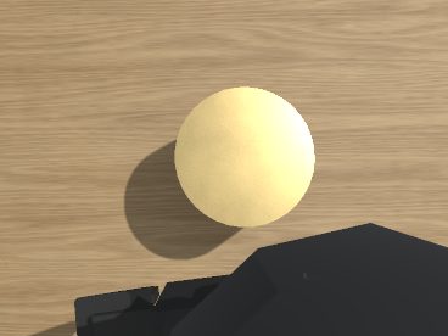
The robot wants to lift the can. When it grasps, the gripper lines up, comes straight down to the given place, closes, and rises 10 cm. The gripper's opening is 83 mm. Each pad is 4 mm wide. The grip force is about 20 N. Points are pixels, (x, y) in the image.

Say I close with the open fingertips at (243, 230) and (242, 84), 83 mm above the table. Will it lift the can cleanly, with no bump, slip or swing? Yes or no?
Yes
